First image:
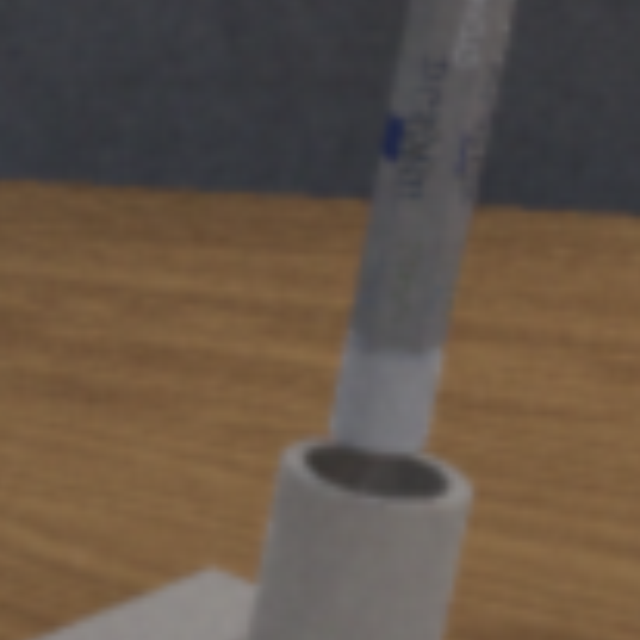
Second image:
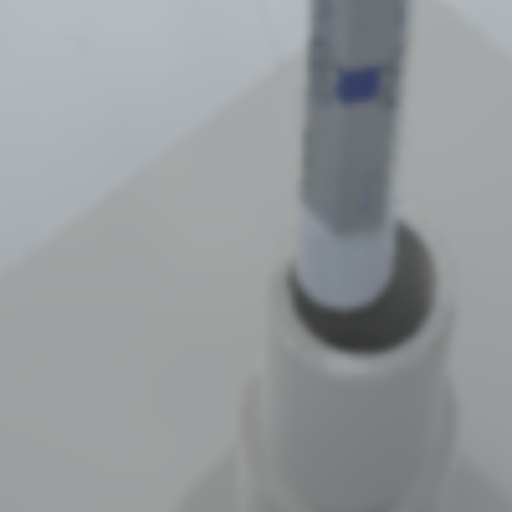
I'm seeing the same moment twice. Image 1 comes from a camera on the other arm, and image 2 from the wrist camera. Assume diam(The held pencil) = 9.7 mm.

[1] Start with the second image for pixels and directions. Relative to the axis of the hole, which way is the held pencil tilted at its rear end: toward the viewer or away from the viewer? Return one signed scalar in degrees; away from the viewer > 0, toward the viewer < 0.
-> -0.2

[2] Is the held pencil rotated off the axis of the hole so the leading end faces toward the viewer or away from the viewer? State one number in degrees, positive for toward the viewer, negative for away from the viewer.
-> -0.2
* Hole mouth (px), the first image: [377, 471]
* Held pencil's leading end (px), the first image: [375, 445]
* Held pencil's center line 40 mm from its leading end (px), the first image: [451, 56]
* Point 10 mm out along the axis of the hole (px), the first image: [396, 377]
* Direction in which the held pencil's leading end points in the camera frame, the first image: [-0.18, 0.92, 0.34]
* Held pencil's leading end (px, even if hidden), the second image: [343, 266]
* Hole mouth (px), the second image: [362, 278]
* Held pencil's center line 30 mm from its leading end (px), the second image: [359, 56]
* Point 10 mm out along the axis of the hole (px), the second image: [369, 213]
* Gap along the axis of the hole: 1.9 mm
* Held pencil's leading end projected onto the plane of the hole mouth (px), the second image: [342, 278]
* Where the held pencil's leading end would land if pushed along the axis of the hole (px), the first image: [371, 463]
